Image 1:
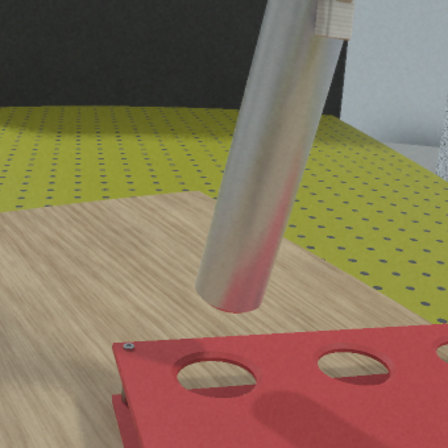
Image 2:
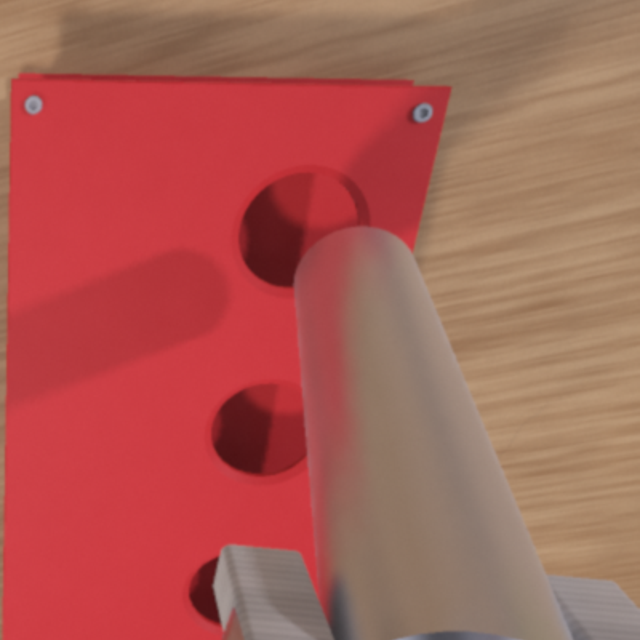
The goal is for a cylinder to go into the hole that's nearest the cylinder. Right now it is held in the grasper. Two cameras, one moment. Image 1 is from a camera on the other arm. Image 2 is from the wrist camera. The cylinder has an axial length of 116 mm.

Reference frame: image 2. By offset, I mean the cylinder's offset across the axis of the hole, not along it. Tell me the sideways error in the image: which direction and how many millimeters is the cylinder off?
Right, 5 mm
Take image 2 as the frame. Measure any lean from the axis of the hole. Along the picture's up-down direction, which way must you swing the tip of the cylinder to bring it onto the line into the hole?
Downward
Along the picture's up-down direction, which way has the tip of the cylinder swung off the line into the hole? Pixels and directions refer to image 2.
Upward
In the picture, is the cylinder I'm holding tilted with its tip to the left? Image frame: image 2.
No
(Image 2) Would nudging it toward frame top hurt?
No
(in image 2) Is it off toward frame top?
No
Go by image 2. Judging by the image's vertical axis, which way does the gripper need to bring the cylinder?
Up
